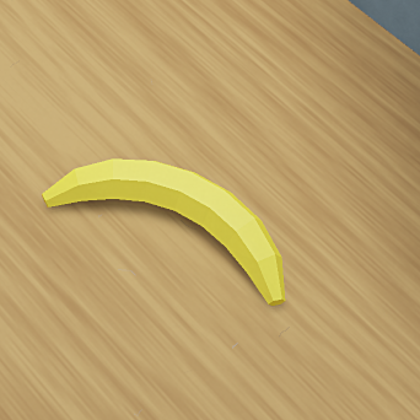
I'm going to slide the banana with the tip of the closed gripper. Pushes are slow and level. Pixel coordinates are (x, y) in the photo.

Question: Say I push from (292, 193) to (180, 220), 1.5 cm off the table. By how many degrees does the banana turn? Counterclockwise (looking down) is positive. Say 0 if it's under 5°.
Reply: -15

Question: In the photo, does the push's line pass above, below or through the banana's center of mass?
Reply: Below it

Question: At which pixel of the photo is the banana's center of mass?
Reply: (178, 204)

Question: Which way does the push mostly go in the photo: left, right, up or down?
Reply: left
